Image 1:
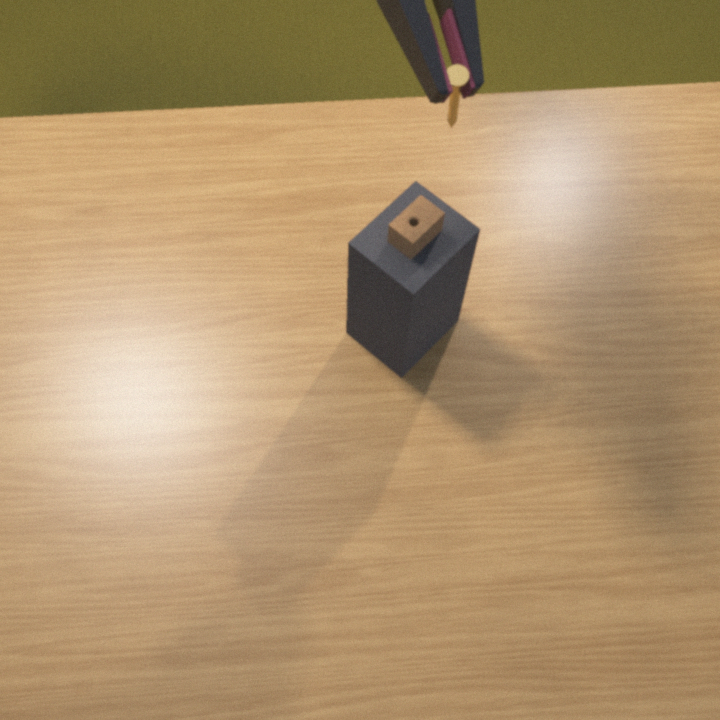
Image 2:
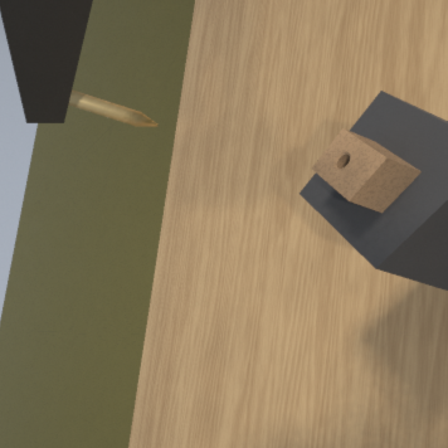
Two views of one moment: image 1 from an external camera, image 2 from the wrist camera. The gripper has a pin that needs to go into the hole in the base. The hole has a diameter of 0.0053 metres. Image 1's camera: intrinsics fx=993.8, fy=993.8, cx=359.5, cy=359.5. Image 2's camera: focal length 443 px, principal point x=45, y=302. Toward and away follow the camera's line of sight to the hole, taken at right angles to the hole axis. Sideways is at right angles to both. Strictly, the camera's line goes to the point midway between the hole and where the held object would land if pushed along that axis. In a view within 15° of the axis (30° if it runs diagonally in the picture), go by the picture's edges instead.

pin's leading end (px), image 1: x=451, y=127
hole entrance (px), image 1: x=413, y=221
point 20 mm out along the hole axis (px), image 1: x=416, y=199
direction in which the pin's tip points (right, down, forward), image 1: [0.03, 0.27, 0.96]
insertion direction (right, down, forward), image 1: [-0.02, 0.43, 0.90]
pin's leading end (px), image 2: x=157, y=125
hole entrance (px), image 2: x=341, y=160
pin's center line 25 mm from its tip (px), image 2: x=84, y=101
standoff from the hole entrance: 77.3 mm
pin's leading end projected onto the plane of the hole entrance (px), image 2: x=337, y=190
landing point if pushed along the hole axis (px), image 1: x=435, y=221
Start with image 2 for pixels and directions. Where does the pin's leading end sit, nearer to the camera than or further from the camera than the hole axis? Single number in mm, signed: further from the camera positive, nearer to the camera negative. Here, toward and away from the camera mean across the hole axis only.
-6.3
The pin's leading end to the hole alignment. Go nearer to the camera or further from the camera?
further
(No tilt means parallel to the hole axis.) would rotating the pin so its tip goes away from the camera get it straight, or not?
yes
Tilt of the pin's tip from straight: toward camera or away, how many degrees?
Toward, 10.3°
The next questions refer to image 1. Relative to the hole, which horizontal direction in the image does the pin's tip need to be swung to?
Left
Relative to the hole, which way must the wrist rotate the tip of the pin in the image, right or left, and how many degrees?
Left, 1.7 degrees
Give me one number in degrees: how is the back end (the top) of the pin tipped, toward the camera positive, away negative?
+10.4°
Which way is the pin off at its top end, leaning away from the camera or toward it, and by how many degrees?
Toward the camera, 10.4°
